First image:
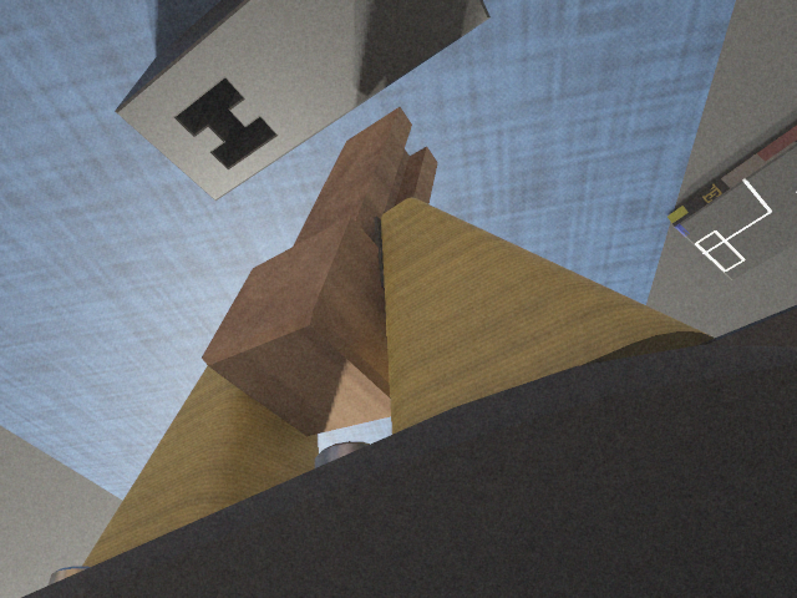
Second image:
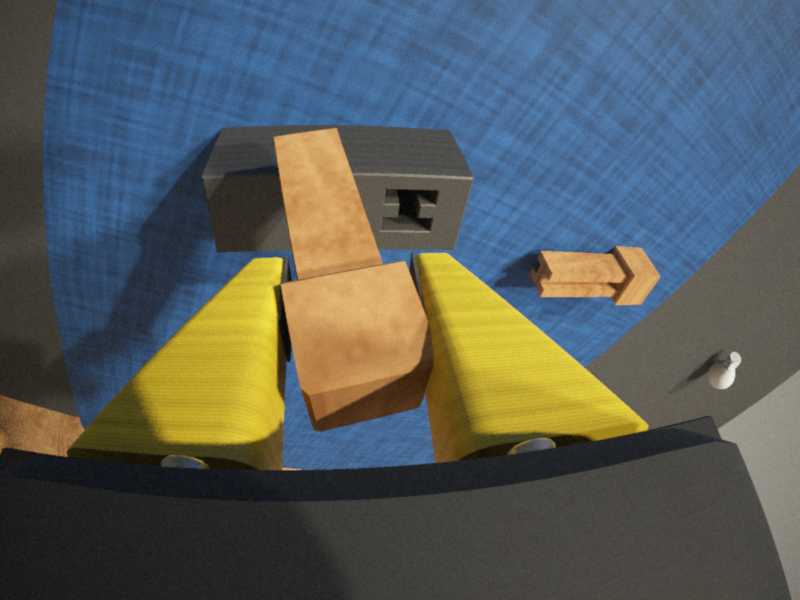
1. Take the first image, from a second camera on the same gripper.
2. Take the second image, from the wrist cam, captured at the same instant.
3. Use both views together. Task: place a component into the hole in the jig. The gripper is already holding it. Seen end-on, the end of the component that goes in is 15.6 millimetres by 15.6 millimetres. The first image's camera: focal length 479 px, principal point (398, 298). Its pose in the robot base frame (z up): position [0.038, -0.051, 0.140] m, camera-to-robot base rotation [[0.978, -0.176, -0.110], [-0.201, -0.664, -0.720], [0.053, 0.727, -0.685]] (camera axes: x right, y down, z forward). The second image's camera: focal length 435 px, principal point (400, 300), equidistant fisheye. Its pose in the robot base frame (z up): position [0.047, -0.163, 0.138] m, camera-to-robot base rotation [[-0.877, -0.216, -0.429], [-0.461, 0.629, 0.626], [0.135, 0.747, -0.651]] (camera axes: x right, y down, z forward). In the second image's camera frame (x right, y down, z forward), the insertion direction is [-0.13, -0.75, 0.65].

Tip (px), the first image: (392, 150)
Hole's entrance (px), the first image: (226, 126)
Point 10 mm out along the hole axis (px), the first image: (218, 147)
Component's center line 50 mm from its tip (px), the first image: (339, 299)
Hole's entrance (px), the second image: (408, 211)
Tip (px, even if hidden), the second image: (306, 155)
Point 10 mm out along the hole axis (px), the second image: (413, 231)
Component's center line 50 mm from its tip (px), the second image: (347, 316)
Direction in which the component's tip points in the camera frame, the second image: [-0.29, -0.81, 0.50]
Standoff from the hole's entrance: 7.2 mm
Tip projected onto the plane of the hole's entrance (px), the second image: (307, 142)
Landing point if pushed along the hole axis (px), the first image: (391, 135)

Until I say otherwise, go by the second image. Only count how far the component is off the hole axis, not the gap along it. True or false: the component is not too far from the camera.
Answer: True

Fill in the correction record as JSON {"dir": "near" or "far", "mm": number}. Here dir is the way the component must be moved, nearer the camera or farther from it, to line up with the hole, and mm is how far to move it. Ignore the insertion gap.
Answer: {"dir": "far", "mm": 28.8}

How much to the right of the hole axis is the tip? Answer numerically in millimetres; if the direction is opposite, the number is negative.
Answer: -26.8

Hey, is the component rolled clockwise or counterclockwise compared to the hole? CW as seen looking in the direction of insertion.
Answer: Counterclockwise

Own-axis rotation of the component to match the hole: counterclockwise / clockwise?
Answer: Clockwise

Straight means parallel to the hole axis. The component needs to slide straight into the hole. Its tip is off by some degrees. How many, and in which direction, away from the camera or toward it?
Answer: 9 degrees, toward the camera.

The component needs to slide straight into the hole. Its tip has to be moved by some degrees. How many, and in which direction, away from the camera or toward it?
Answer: 9 degrees, away from the camera.

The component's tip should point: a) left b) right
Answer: b

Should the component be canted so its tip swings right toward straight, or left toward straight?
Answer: Right

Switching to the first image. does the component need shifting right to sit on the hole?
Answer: no

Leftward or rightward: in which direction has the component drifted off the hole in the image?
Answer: Rightward
